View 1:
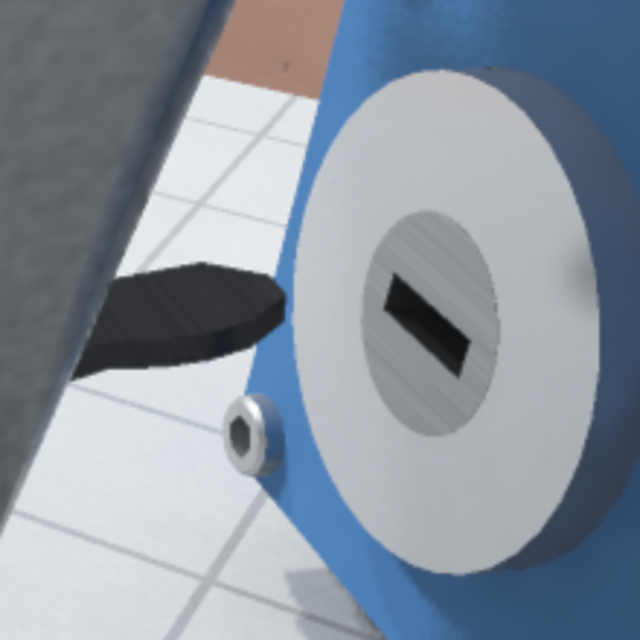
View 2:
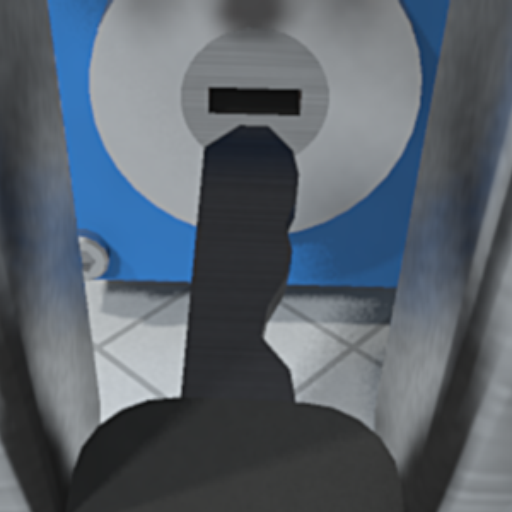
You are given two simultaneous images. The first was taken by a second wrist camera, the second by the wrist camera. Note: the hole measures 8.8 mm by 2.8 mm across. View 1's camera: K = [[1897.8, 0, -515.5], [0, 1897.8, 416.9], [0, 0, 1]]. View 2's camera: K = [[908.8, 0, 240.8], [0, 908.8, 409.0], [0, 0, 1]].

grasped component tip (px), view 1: (276, 298)
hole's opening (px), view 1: (426, 324)
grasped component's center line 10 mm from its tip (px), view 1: (115, 327)
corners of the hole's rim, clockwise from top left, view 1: (394, 271), (472, 340), (459, 379), (383, 309)
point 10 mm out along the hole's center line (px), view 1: (274, 334)
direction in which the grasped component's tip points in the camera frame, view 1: [0.98, -0.18, 0.01]
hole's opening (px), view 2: (254, 101)
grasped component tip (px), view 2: (253, 135)
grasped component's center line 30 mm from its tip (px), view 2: (239, 432)
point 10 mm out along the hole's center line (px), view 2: (254, 158)
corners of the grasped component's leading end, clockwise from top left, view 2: (239, 124), (268, 125), (267, 145), (239, 144)
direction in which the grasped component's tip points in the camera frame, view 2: [0.04, -0.83, 0.56]
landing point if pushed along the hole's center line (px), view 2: (254, 75)
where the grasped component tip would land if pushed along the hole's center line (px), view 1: (436, 287)
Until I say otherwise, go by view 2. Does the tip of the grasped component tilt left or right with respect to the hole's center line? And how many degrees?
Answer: right, 1.3 degrees
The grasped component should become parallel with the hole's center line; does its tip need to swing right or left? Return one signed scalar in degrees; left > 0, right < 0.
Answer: 1.3
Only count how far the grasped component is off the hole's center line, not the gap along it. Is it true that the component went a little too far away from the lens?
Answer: No
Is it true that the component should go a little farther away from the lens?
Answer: Yes
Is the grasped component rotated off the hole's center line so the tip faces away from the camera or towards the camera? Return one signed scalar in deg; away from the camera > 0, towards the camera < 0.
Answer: -8.6
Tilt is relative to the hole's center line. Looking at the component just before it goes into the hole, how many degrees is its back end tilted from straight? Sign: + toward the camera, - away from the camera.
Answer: -8.6°
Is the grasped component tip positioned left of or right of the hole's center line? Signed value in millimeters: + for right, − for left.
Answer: 0
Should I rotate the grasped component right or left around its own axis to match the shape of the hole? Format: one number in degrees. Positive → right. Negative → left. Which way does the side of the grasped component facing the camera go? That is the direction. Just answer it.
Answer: 0.0
